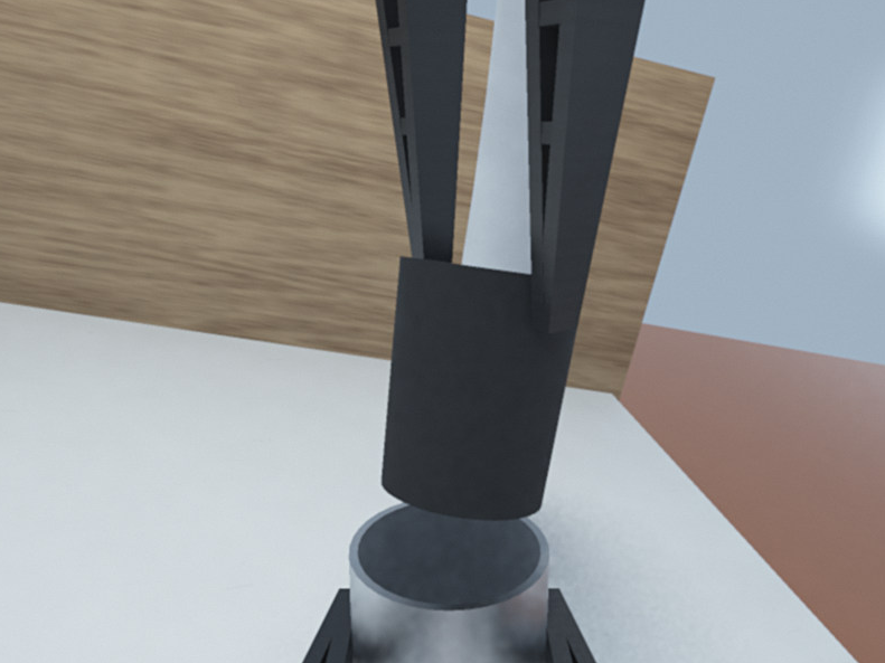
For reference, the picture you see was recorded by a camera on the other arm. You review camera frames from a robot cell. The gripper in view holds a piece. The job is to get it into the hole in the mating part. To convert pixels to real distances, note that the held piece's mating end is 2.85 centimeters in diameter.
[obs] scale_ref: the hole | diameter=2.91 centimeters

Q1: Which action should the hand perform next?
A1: Swing the piece's rear end 8 degrees left and 12 degrees closer to the camera, pivoting on its leading end. Shift the piece 1.9 mm left and 5.8 mm closer to the camera. Then slide it straight in.
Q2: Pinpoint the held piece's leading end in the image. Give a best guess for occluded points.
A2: (461, 490)
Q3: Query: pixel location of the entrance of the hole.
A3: (449, 546)
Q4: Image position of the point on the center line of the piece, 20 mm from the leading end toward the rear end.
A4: (478, 371)
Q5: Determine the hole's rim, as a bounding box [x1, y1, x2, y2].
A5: [357, 500, 540, 603]
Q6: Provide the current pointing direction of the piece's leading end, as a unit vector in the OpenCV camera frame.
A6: [-0.14, 0.99, 0.07]
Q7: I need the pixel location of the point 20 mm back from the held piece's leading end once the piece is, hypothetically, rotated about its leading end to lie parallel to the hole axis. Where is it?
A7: (461, 376)
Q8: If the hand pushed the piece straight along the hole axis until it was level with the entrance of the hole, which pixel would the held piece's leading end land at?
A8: (461, 526)
